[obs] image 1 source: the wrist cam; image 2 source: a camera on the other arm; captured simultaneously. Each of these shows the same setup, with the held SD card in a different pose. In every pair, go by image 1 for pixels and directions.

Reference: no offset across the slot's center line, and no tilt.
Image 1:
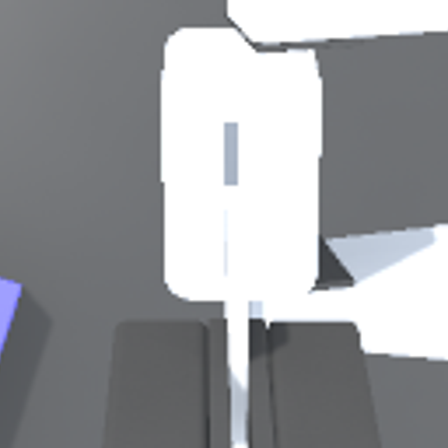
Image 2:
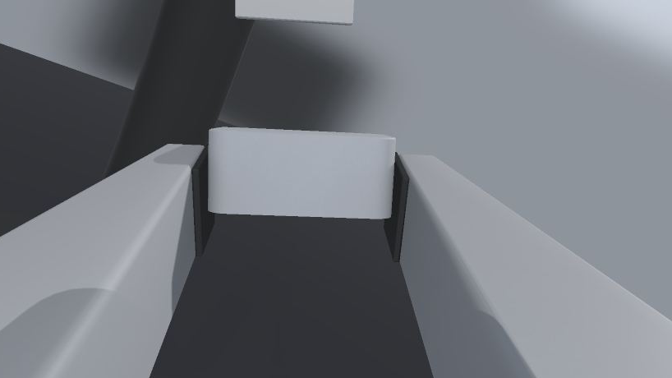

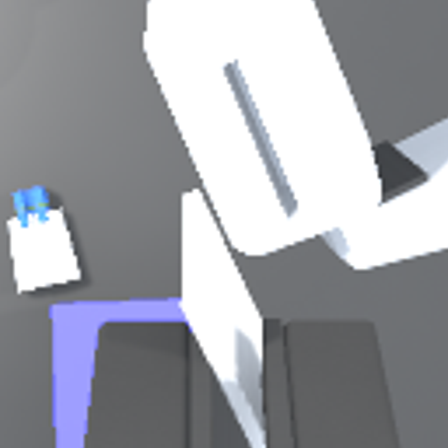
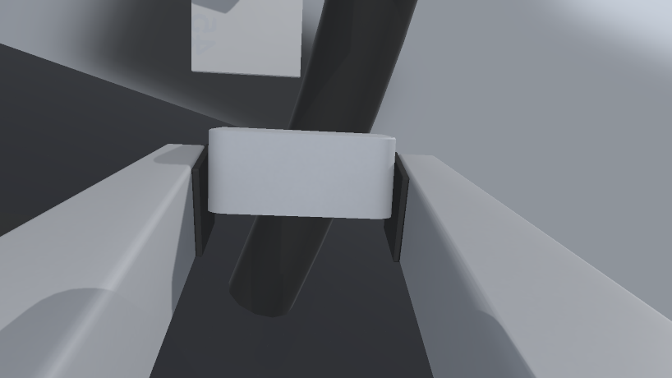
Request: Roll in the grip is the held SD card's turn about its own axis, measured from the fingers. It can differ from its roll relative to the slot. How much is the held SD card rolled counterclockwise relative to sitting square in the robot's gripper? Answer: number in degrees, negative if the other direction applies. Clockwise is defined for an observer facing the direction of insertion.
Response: 24
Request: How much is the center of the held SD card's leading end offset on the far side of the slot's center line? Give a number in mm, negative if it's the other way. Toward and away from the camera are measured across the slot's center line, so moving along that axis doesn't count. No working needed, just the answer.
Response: 13.0
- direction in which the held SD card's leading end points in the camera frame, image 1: [0.00, -0.36, 0.93]
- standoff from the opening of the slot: 11.8 mm

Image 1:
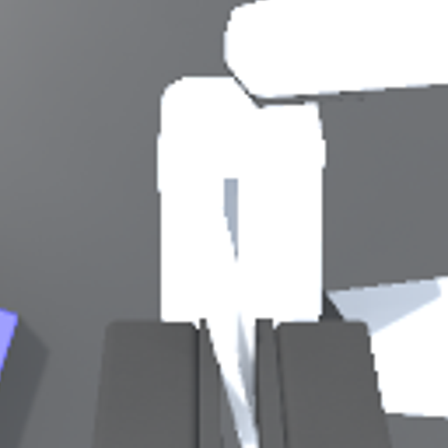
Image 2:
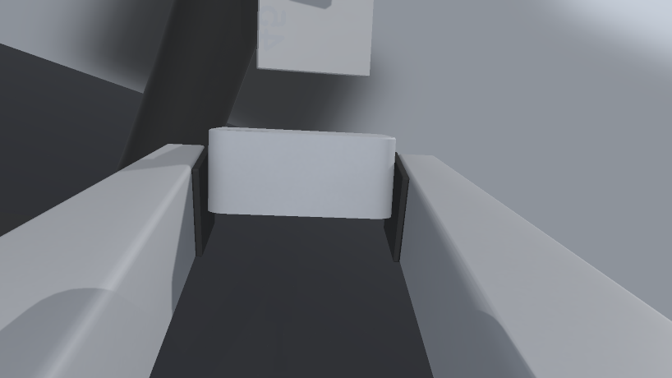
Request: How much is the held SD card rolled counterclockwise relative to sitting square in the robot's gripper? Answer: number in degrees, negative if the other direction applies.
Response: 14
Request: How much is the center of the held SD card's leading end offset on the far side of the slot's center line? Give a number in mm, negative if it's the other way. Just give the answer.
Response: -4.5
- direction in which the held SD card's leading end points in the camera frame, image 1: [0.00, -0.36, 0.93]
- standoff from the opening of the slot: 12.4 mm

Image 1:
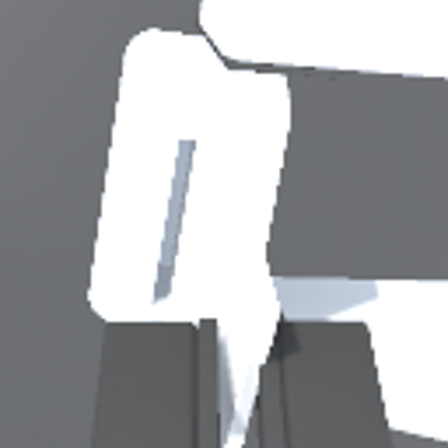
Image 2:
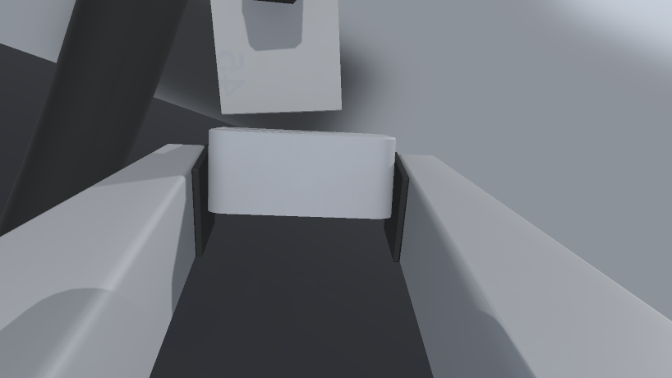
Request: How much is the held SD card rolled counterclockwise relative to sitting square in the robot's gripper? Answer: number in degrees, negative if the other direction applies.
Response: -13
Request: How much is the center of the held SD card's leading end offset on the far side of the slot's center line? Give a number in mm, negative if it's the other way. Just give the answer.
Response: 2.6
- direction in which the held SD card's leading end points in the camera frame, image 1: [-0.11, -0.46, 0.88]
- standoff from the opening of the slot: 3.9 mm

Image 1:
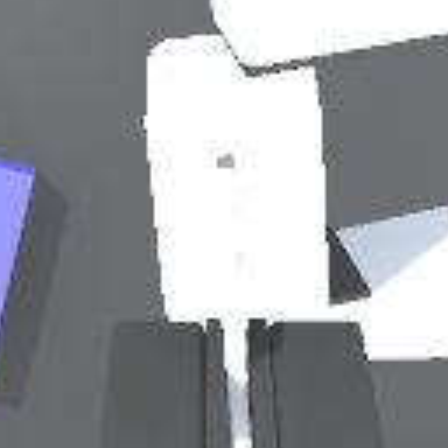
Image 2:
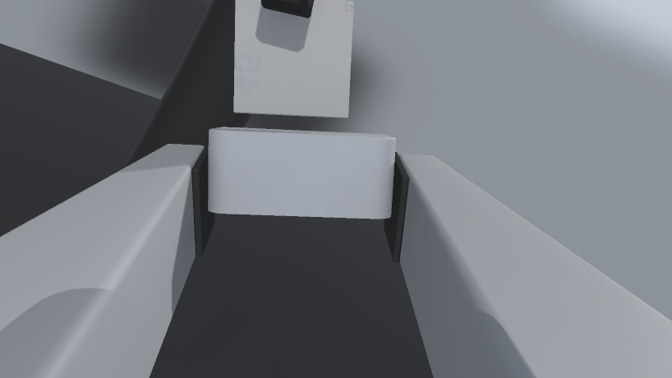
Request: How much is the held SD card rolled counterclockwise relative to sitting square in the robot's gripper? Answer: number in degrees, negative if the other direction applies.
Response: 4
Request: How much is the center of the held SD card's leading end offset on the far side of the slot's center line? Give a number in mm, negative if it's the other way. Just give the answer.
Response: 0.0
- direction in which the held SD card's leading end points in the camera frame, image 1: [-0.01, -0.51, 0.86]
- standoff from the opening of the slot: 3.3 mm
